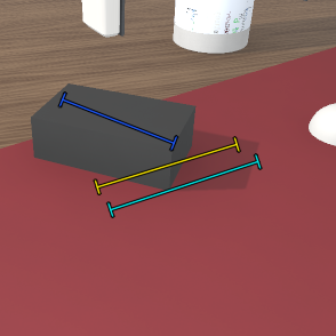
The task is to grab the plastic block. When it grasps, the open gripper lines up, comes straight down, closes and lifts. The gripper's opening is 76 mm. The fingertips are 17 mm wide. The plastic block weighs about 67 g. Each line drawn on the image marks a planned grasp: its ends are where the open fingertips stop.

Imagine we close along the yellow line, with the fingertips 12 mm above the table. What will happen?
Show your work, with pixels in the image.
Open fingertips: (97, 187) and (236, 144)
Way in: clear.
The fingers overlap it by 12 mm from their tips.
They meet a corner or a slope.
That's too steep for friction to hold.
Answer: It slips out as the fingers close.
